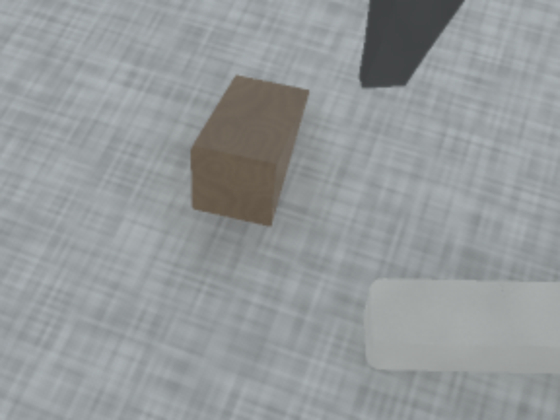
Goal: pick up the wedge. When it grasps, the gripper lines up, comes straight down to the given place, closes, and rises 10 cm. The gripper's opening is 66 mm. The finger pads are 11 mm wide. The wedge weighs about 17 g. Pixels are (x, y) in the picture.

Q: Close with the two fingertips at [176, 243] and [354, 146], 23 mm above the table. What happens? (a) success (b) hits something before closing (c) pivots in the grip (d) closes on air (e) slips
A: e
